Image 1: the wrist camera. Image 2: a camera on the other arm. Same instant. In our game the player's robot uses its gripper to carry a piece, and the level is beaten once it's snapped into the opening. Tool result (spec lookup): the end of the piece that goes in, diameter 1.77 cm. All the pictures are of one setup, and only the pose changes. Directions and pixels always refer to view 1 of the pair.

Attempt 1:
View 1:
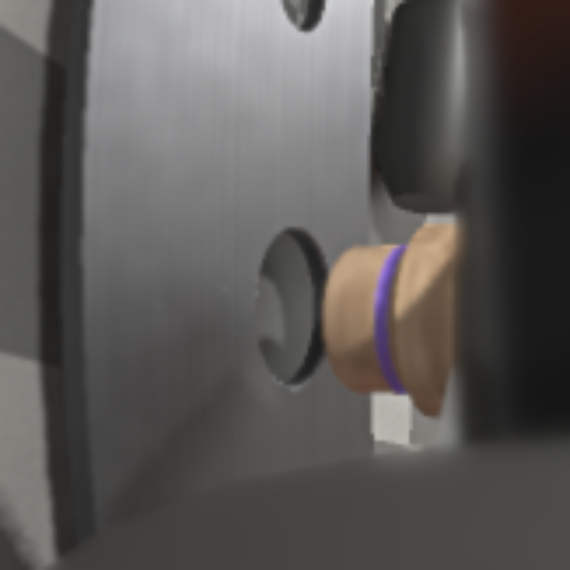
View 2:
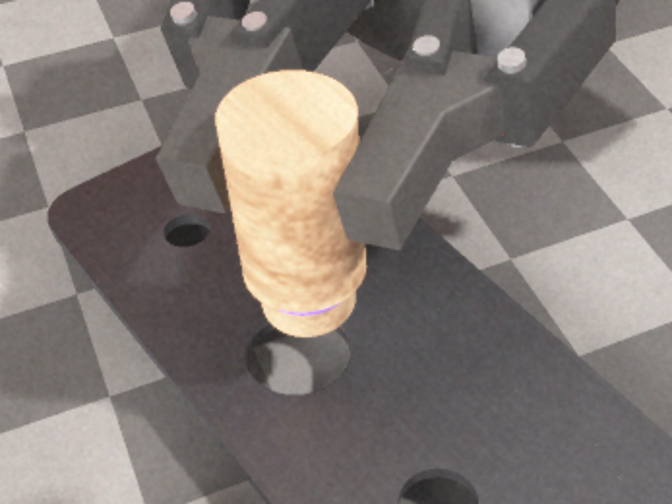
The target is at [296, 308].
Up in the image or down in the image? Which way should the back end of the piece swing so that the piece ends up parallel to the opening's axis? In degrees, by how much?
0 deg
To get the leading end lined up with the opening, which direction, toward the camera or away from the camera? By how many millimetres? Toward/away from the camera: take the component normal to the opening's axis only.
Away, 4.2 mm
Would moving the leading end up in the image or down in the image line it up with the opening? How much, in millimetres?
Up, 1.3 mm
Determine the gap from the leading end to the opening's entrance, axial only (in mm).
10.4 mm

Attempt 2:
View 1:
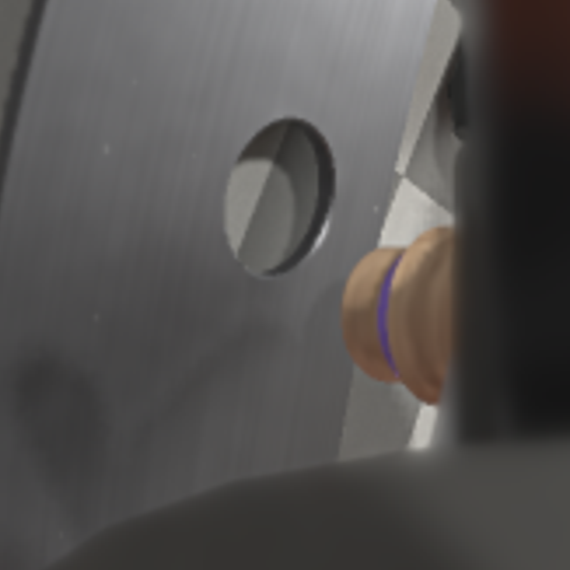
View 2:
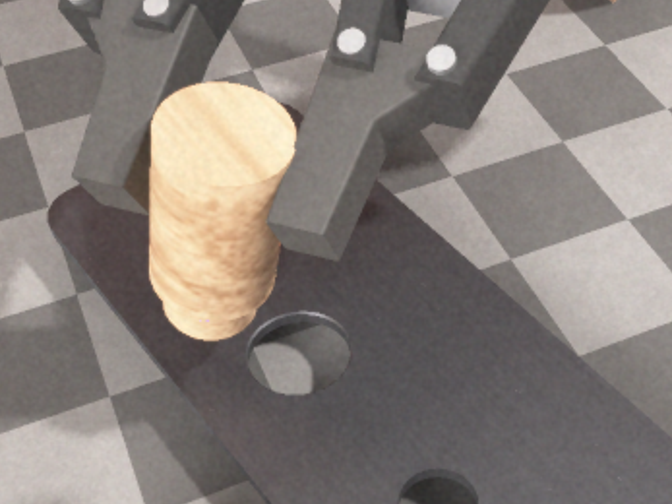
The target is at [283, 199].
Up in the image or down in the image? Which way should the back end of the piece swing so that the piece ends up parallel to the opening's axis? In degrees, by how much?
Down, 10 deg
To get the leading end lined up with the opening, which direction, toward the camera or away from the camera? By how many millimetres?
Toward, 11.9 mm
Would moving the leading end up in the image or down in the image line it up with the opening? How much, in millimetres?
Up, 11.0 mm
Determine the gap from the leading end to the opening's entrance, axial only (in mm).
11.7 mm

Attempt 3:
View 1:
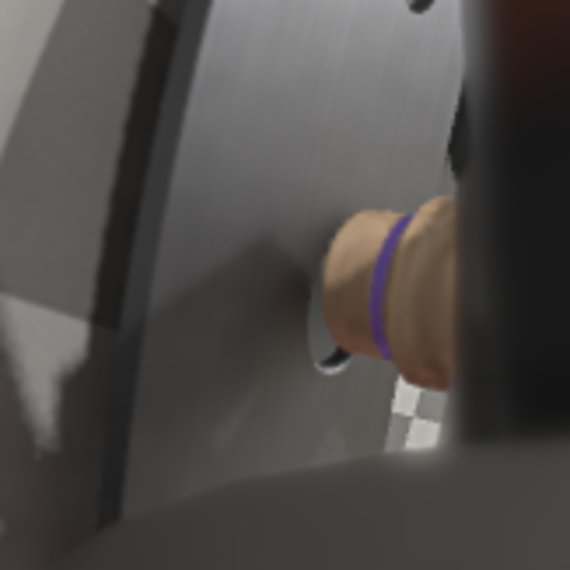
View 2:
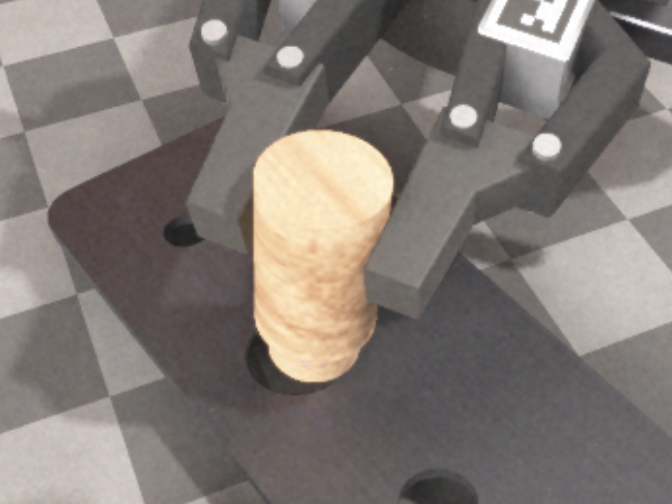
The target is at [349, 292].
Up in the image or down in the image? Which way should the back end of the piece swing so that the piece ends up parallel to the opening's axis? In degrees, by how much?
Down, 5 deg
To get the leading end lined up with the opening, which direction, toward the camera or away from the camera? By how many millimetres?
Away, 2.6 mm
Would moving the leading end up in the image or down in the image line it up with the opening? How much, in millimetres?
Down, 1.7 mm
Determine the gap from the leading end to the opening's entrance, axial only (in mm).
1.8 mm
